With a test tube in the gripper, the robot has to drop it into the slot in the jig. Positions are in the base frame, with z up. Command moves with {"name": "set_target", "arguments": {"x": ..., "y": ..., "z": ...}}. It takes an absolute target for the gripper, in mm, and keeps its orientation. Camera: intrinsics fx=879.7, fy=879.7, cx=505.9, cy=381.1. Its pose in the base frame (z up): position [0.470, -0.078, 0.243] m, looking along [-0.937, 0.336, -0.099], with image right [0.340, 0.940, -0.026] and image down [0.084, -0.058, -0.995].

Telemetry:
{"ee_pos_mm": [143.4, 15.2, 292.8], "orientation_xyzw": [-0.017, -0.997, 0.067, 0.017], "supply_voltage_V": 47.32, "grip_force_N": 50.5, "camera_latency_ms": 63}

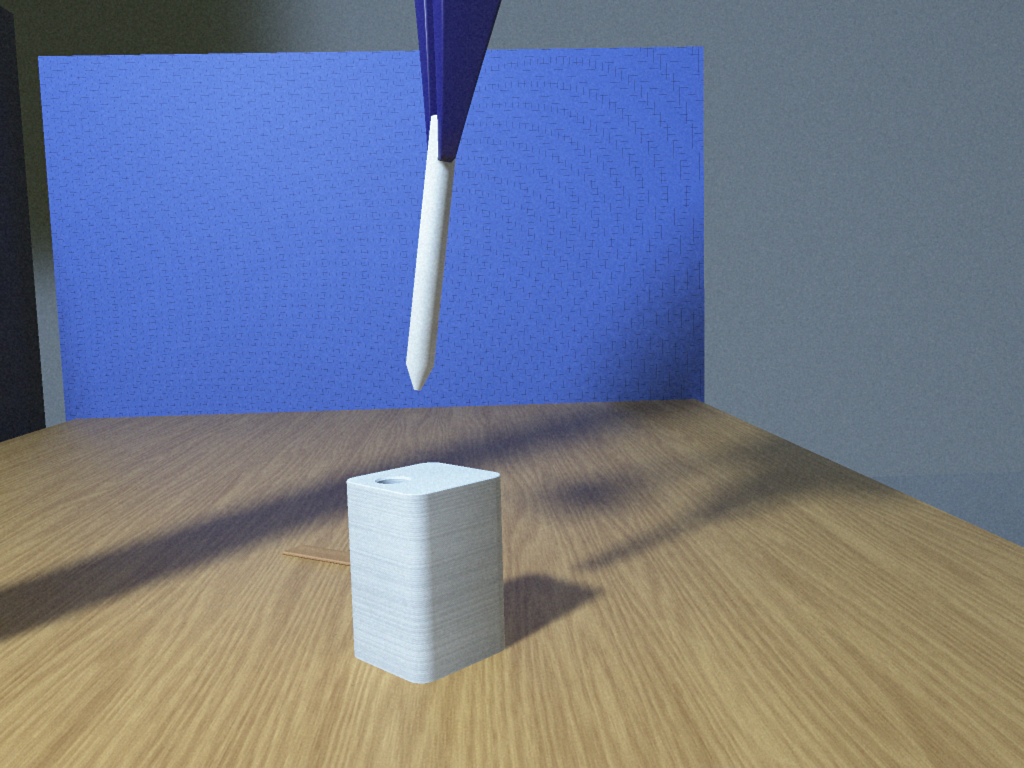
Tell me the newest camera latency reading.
63 ms

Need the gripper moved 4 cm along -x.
{"name": "set_target", "arguments": {"x": 103.4, "y": 15.2, "z": 292.8}}
